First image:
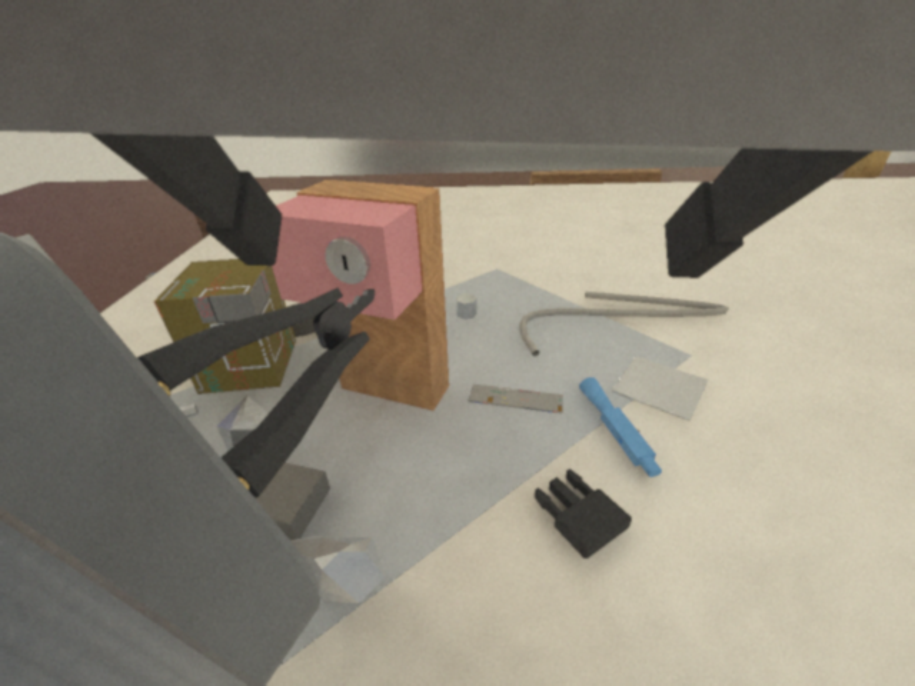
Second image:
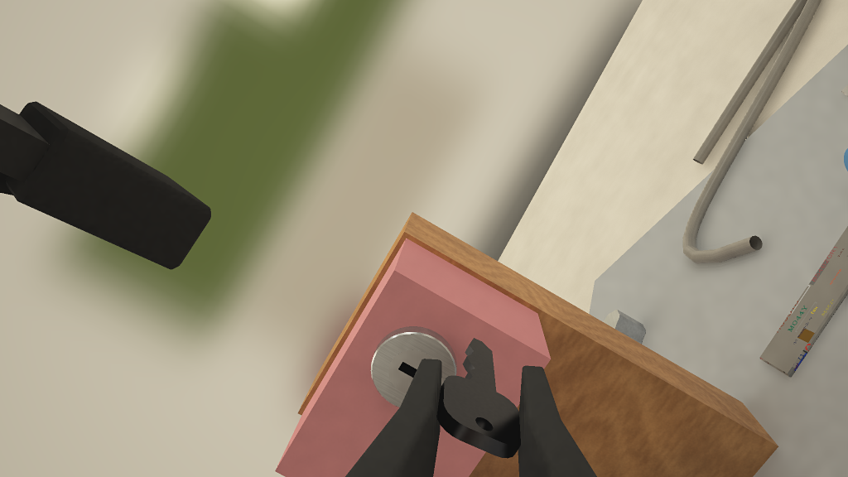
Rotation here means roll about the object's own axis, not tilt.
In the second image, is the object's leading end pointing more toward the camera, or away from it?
away
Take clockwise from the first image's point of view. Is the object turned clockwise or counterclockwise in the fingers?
clockwise
